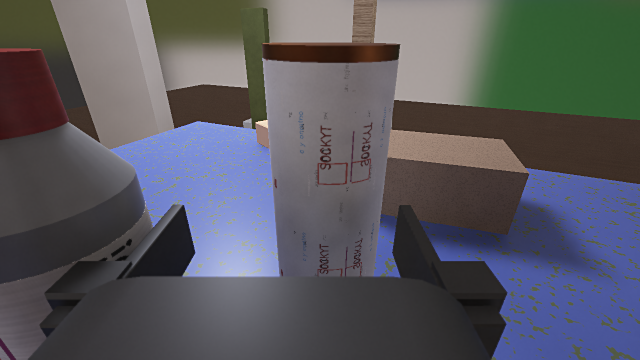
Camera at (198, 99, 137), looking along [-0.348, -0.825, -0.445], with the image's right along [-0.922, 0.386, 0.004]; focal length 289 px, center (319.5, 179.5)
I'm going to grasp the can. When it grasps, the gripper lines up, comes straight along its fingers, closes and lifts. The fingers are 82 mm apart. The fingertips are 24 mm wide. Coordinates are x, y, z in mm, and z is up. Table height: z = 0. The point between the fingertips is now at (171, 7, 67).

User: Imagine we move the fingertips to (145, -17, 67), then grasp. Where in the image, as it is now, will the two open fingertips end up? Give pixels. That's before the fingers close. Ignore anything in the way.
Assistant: (246, 190) and (410, 191)

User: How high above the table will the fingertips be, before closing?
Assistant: 67 mm

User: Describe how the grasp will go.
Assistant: It's held firmly, and lifts cleanly.

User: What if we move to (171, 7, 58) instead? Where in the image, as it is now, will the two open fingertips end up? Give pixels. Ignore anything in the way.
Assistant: (194, 248) and (392, 248)
